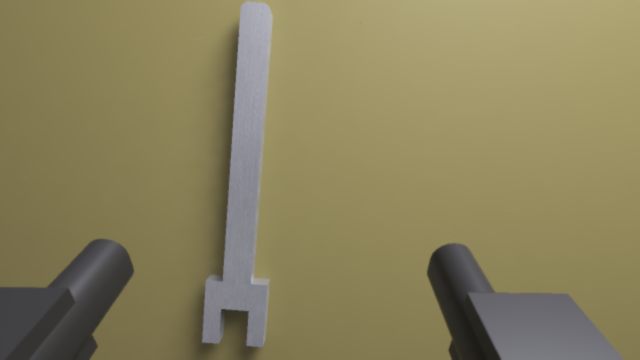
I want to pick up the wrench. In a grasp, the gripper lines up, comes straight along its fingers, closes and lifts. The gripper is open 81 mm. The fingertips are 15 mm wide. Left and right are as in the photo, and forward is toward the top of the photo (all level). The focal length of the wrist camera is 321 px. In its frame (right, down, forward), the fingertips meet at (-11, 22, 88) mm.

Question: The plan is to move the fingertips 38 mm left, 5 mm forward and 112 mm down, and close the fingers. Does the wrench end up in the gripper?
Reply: Yes

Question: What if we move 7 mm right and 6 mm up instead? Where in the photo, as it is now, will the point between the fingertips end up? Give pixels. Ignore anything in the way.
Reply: (303, 268)

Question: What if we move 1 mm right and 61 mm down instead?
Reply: (297, 219)

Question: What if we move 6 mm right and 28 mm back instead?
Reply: (303, 359)
